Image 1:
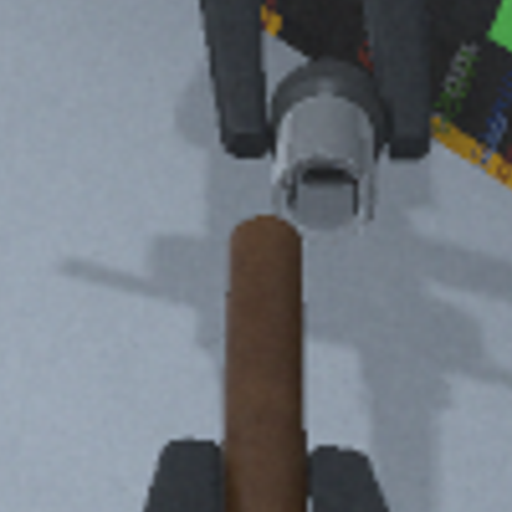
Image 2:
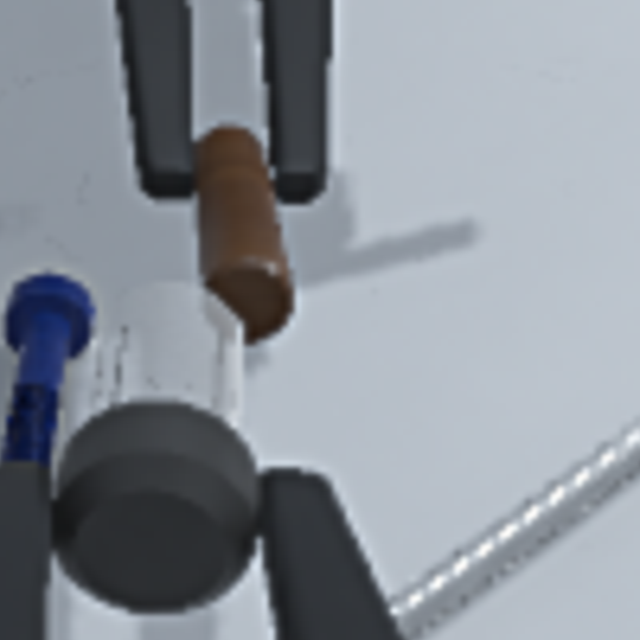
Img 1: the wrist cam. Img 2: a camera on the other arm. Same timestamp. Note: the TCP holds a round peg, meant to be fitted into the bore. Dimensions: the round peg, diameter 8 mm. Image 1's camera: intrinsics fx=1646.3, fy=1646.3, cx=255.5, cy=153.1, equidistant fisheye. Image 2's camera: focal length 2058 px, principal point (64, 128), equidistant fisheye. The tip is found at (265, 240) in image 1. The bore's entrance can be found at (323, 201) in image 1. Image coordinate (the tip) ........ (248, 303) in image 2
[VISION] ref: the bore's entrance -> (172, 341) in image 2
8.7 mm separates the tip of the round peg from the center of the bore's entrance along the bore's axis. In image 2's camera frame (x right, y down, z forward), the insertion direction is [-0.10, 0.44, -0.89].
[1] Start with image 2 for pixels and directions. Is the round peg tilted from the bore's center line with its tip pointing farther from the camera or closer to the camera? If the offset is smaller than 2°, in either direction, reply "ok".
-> closer
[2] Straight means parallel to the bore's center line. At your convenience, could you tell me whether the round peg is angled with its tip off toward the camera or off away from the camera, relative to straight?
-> Toward
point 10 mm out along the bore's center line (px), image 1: (322, 240)
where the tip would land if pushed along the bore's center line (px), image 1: (268, 206)
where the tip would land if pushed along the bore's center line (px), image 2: (246, 357)
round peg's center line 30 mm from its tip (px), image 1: (263, 436)
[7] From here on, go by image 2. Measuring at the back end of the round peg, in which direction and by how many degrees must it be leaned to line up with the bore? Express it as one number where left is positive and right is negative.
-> -3°
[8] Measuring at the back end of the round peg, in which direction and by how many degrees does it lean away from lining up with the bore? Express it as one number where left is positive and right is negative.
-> +3°
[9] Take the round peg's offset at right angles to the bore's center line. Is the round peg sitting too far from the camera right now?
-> Yes
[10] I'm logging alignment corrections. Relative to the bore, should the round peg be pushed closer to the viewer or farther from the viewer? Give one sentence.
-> It should be pushed closer to the viewer.
